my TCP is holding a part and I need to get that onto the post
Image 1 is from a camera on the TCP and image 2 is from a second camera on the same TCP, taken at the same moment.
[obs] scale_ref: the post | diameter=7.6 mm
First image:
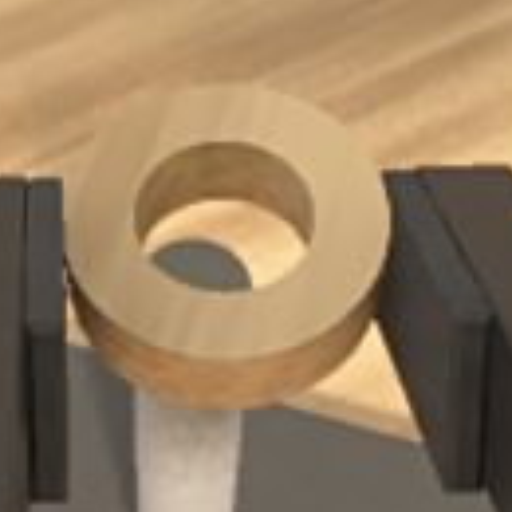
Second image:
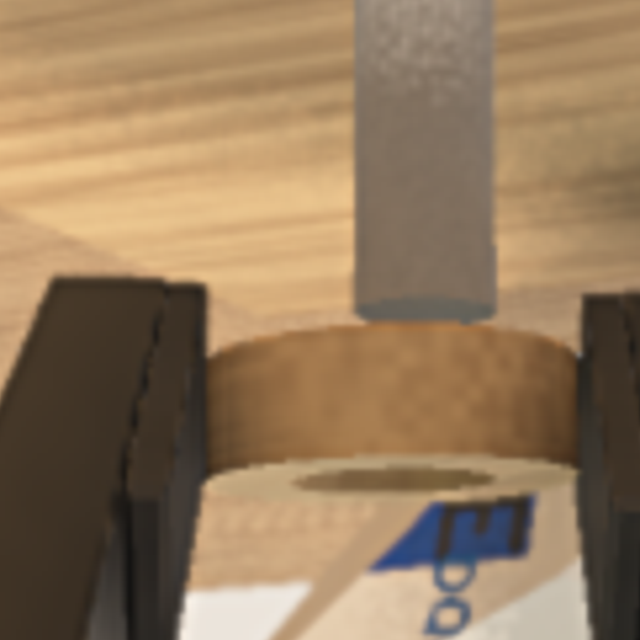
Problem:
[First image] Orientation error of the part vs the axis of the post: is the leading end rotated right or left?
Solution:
Right
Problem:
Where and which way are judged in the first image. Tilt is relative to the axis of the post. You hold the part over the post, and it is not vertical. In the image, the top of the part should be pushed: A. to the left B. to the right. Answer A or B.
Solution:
B
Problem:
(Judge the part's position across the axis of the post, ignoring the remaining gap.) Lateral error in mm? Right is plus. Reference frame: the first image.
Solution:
2 mm
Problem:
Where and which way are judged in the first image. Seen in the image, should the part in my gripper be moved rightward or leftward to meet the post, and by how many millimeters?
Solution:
Leftward, 2 mm
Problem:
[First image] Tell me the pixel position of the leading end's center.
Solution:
(223, 271)
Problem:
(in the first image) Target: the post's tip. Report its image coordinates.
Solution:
(193, 289)
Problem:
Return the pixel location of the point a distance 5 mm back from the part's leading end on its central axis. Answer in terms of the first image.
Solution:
(223, 228)
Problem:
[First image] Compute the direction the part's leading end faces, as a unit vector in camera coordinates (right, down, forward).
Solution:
[0.07, 0.57, 0.82]
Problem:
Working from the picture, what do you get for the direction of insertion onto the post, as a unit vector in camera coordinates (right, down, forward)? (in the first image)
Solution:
[0.05, 0.55, 0.84]
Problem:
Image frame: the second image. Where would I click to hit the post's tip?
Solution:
(424, 313)
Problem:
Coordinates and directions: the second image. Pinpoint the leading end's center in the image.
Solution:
(390, 357)
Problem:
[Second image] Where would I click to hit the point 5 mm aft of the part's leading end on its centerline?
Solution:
(392, 452)
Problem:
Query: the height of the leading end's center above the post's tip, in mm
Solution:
2 mm
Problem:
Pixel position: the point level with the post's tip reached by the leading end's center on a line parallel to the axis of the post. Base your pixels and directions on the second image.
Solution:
(390, 312)
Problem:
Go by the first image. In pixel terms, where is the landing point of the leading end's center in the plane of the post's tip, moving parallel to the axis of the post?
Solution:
(222, 290)
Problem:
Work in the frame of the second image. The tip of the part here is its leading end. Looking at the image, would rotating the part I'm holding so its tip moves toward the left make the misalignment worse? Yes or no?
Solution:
Yes
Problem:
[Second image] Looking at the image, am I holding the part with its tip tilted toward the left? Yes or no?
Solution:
Yes
